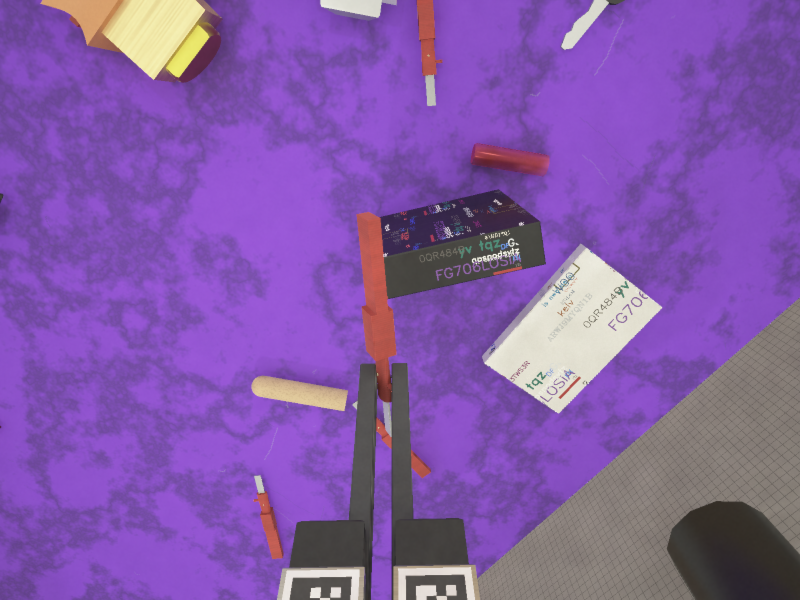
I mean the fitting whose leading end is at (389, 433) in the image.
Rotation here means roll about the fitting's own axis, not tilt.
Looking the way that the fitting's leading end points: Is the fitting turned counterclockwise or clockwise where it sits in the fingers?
counterclockwise

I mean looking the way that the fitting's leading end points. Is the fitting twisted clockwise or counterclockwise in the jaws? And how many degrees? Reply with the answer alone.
25 degrees counterclockwise

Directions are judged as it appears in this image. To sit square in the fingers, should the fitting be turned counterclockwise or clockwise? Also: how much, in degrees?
25 degrees clockwise

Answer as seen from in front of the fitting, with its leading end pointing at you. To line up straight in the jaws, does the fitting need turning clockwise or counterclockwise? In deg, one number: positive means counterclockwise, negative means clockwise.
25
